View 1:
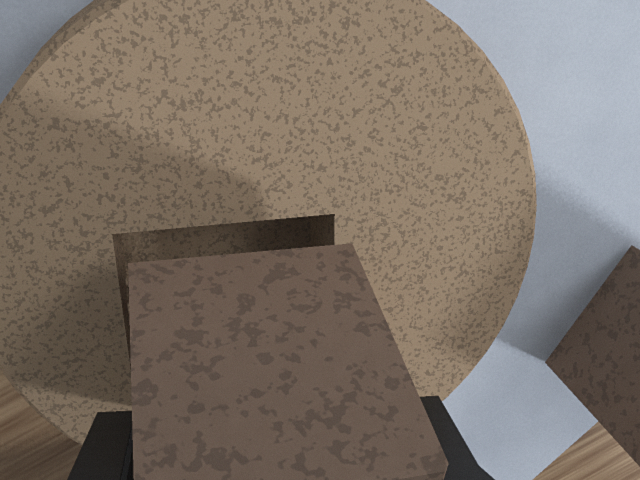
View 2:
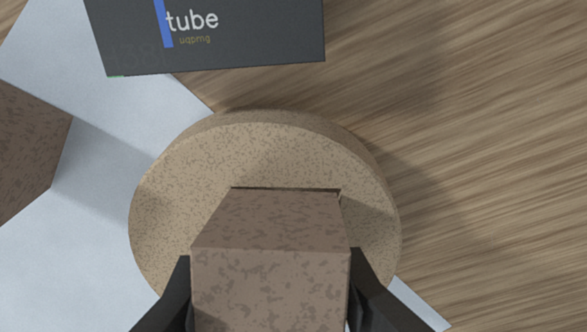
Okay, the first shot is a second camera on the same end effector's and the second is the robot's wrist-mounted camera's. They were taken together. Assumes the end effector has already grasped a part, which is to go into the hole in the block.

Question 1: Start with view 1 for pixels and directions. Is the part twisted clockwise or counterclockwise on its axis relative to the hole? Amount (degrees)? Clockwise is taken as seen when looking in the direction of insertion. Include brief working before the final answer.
Across its leading end, its midline runs from (141, 342) to (338, 319)
Matched to the hole, that would run from (141, 343) to (338, 318)
So it's rolled about 1° clockwise
Final answer: 1° clockwise
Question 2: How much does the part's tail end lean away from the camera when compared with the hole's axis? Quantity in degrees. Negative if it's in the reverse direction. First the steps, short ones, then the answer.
Leading end at (243, 330)
30 mm back along its center line: (267, 446)
If it were straight, that would be at (266, 420)
The difference has a component of 28.1 px away from the camera
At about 4.31 px/mm, that's 28.1 / 4.31 = 6.5 mm
Its tail end leans asin(6.5 / 30) = 13° that way, so its leading end points towards the camera
Final answer: 13
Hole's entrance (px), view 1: (232, 318)
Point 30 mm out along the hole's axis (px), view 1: (252, 403)
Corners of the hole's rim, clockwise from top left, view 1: (112, 234), (334, 213), (332, 388), (137, 416)
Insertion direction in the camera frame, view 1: [-0.23, -0.42, 0.88]
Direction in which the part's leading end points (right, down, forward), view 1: [-0.23, -0.60, 0.76]
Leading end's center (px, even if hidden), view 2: (282, 239)
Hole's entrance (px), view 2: (286, 232)
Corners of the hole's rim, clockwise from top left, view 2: (230, 186), (341, 188), (335, 273), (238, 270)
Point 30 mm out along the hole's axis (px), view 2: (281, 282)
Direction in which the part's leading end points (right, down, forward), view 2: [0.03, -0.24, 0.97]
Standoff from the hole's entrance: 5.0 mm
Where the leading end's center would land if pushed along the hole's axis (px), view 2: (282, 231)
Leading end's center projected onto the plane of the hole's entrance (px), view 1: (240, 318)
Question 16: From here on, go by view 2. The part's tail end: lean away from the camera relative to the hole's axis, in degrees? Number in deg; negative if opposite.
-13
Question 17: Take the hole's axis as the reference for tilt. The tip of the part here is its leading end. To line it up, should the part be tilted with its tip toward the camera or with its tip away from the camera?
Tilt it 13° with its tip toward the camera.
